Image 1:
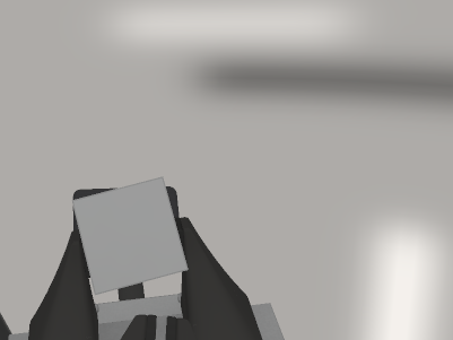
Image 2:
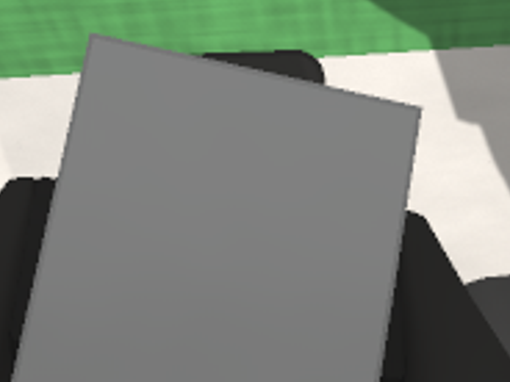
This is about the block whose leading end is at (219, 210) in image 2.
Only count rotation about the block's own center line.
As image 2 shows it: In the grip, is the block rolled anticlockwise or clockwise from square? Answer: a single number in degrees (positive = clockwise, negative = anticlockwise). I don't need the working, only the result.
8

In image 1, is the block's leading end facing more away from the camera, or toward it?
Toward

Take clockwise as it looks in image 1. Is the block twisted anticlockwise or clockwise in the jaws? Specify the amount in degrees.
8° anticlockwise

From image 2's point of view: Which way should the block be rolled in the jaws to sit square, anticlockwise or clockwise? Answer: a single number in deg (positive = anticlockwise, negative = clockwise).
8

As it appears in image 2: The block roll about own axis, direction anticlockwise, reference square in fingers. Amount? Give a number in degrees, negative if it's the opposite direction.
-8
